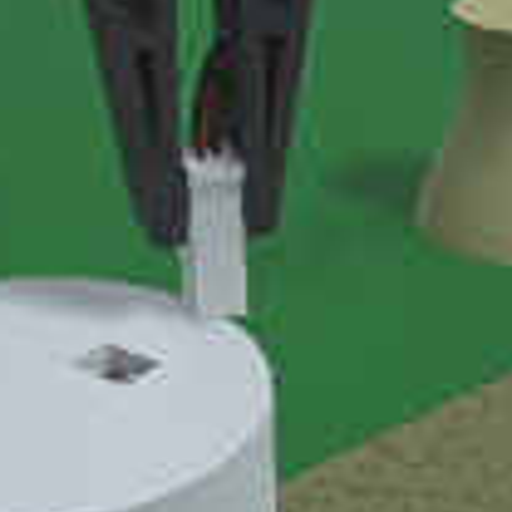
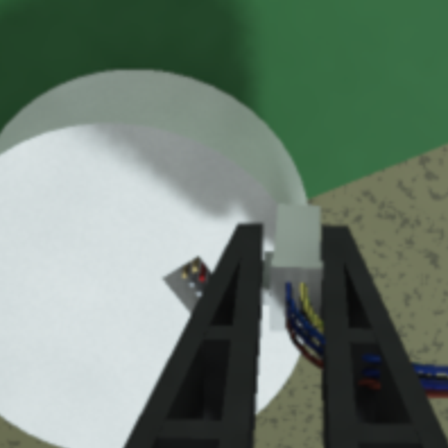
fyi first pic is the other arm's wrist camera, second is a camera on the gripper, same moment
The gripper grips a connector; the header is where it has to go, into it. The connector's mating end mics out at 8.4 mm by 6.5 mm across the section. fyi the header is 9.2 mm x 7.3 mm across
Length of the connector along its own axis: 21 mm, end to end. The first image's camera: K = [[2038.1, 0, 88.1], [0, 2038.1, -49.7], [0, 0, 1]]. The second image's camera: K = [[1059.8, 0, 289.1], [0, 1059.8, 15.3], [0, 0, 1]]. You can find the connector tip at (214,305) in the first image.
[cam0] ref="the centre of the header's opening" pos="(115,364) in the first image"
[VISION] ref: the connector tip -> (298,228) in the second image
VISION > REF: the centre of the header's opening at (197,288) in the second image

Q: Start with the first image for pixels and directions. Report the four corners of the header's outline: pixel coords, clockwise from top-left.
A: (67,364), (107,342), (162,363), (123,386)
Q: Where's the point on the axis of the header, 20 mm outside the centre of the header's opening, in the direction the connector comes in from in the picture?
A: (107,215)
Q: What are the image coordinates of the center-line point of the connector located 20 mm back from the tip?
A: (206,162)
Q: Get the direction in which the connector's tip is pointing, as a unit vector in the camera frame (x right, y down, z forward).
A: [0.07, 0.96, 0.26]
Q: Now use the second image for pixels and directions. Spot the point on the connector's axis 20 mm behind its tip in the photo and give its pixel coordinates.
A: (295,296)
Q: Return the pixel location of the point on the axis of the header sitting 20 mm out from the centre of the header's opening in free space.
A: (183,364)
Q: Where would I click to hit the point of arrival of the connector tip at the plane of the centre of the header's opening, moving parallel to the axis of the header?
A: (298,227)
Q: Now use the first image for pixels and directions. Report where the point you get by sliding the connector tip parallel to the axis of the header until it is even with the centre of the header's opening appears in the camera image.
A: (214,307)
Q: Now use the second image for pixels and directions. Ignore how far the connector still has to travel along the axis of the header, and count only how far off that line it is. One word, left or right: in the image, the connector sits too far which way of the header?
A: right
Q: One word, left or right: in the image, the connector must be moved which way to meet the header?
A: left
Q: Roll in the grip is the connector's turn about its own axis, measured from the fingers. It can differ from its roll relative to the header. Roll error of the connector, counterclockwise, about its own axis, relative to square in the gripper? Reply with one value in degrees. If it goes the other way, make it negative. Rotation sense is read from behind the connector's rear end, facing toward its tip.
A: -1
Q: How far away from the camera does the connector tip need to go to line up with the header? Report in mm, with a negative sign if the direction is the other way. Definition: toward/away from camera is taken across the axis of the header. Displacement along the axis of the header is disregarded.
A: 12
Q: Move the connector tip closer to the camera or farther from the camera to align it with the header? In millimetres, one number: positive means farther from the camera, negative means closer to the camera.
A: 12
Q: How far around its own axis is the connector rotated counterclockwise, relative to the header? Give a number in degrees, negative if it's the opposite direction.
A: -36
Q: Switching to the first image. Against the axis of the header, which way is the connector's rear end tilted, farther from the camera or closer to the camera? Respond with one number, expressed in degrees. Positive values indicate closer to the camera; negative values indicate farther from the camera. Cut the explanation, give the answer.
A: -1
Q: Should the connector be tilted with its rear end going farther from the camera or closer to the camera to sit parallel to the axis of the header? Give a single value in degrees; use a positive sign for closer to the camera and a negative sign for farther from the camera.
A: 1
